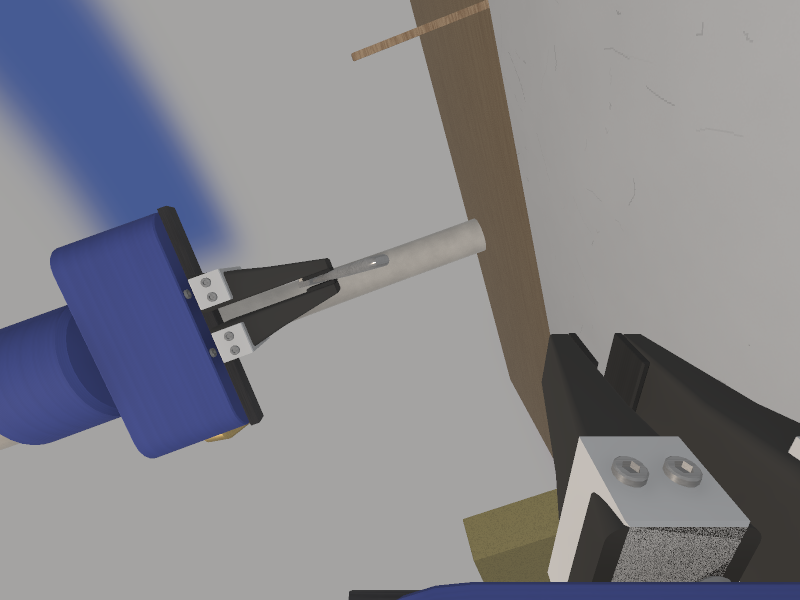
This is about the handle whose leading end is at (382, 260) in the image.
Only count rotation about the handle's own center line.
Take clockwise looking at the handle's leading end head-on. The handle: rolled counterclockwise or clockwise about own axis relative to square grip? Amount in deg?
7° clockwise
